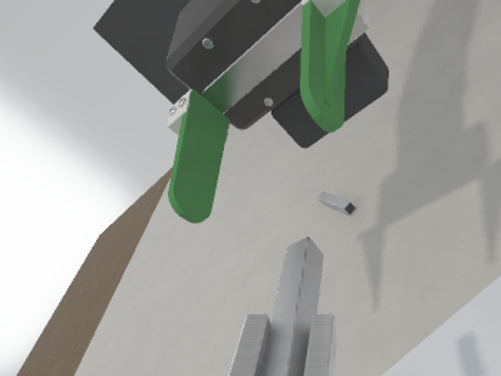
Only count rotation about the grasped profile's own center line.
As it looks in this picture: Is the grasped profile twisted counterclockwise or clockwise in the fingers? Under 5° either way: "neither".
counterclockwise

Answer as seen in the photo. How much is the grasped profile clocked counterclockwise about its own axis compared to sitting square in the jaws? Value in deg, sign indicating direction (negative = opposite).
30

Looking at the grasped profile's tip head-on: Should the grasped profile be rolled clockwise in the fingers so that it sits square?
no
